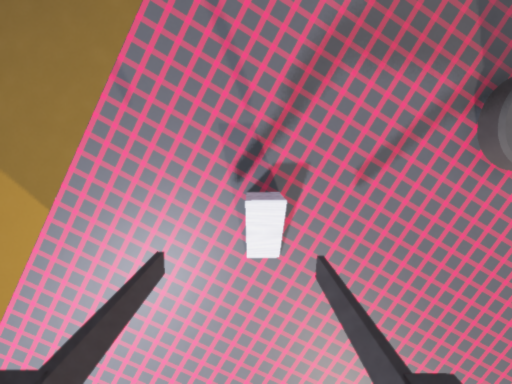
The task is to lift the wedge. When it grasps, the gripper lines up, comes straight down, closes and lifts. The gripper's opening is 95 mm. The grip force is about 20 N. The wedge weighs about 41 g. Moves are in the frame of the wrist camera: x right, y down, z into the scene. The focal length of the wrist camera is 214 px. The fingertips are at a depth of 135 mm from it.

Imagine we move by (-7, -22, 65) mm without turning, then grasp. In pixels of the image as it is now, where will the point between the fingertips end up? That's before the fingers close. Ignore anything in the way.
(238, 217)

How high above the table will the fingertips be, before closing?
8 mm

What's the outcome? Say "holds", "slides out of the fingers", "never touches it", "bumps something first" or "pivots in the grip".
holds

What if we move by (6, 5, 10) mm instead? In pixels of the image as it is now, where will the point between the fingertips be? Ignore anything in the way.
(251, 266)

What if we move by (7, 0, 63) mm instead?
(253, 241)

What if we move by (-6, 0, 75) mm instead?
(239, 238)

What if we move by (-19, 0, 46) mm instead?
(222, 245)

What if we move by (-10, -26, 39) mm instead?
(232, 215)

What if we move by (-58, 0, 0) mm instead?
(149, 264)

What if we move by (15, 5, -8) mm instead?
(266, 276)

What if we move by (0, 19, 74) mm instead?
(246, 257)
